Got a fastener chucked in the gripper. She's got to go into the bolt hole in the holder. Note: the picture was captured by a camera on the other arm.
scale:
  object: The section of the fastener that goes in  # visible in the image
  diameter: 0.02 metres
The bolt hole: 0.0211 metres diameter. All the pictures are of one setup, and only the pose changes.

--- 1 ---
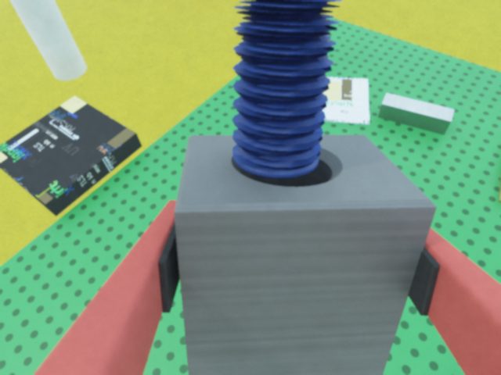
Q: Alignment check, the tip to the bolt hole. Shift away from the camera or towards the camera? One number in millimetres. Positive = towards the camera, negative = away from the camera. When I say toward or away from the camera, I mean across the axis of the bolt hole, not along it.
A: -1

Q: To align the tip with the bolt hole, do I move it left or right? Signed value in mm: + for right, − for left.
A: 3

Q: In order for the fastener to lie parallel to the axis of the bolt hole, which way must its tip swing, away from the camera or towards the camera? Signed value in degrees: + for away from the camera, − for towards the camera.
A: -1.2
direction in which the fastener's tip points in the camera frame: [-0.04, 0.87, 0.50]
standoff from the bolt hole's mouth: 0 mm

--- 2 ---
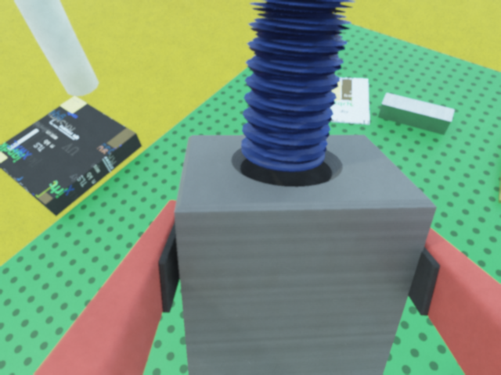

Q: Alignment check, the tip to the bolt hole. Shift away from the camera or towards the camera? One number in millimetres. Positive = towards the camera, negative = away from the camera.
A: 2

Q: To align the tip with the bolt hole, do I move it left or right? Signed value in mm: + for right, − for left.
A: 1

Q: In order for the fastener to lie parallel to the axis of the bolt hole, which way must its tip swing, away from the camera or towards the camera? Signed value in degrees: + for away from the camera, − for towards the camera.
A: -1.3
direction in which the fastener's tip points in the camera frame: [-0.07, 0.86, 0.50]
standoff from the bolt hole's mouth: 1 mm

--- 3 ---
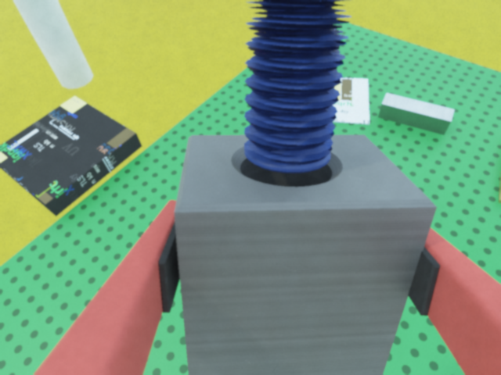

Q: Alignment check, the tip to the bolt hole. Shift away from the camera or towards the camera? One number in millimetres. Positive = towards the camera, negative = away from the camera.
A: 0

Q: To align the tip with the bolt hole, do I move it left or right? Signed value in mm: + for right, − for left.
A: 0

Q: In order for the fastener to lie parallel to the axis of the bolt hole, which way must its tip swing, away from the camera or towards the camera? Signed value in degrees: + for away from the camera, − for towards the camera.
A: 0.0
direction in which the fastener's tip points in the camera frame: [-0.03, 0.88, 0.48]
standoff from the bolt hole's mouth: 1 mm

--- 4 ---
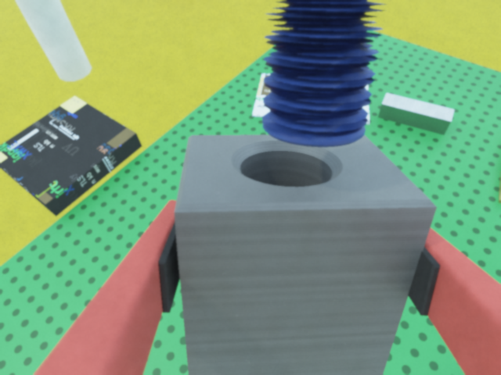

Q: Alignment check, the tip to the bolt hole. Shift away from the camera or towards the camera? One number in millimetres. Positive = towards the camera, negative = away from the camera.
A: -9

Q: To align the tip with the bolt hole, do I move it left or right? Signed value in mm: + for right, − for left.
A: -5

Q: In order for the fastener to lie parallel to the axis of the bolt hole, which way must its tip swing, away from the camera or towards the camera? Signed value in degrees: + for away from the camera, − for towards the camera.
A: 1.2
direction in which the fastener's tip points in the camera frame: [-0.02, 0.89, 0.46]
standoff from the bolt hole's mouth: 11 mm

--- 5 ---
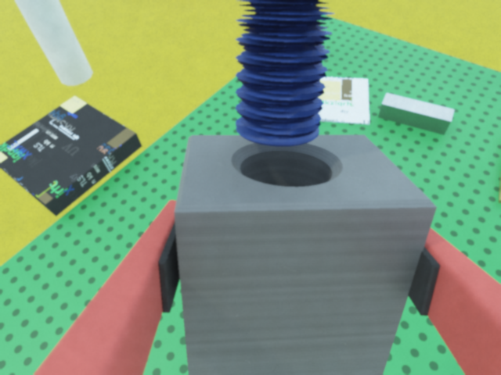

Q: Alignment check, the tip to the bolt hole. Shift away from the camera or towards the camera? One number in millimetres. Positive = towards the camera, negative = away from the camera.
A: 5

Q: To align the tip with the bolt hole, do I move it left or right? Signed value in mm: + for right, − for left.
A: 3

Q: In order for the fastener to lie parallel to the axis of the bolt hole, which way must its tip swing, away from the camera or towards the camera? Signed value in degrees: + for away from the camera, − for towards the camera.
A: 0.0
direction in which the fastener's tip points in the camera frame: [-0.03, 0.88, 0.48]
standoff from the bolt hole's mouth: 5 mm

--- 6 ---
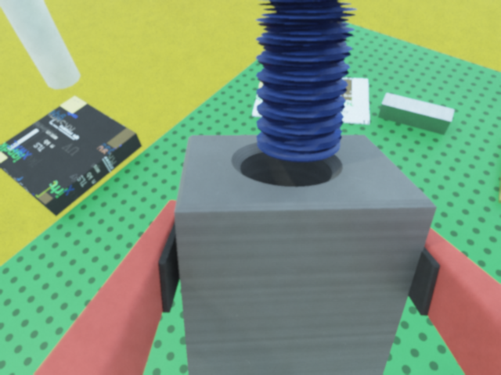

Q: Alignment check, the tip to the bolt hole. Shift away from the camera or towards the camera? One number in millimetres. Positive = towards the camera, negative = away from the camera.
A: 4

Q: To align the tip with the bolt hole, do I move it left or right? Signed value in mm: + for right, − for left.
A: -2

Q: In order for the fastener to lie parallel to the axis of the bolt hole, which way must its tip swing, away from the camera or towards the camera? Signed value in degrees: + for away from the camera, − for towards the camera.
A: -1.1
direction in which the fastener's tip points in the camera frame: [0.01, 0.87, 0.49]
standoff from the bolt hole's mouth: 2 mm

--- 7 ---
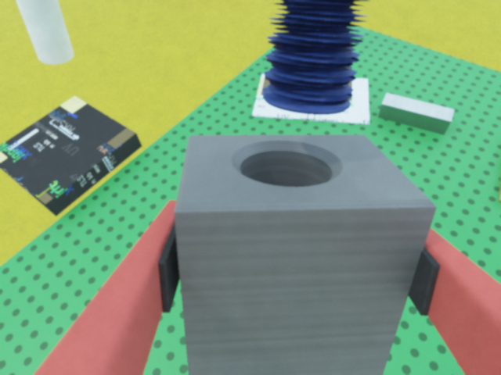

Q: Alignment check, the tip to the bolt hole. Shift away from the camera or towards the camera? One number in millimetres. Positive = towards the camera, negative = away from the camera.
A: 5

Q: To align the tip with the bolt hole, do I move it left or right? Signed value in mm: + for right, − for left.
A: -3

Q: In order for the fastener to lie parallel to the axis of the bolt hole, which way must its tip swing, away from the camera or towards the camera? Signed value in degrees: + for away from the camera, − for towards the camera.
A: 1.3
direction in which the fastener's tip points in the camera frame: [-0.07, 0.88, 0.46]
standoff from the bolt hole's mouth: 12 mm

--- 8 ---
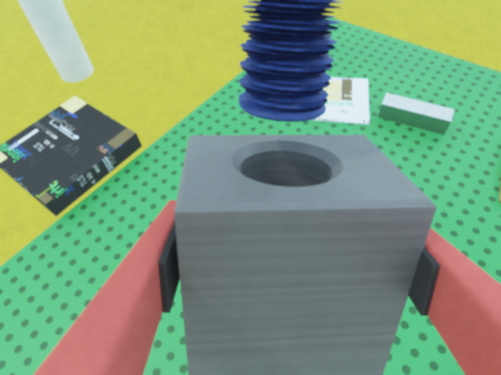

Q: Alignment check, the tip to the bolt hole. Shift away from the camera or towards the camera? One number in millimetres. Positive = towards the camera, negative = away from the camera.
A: 4

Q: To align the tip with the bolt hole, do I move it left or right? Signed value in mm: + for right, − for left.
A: 2

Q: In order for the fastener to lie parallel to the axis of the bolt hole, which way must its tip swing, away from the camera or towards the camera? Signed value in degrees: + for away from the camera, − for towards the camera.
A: -0.5
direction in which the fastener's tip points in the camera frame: [-0.05, 0.87, 0.49]
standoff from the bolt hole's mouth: 11 mm
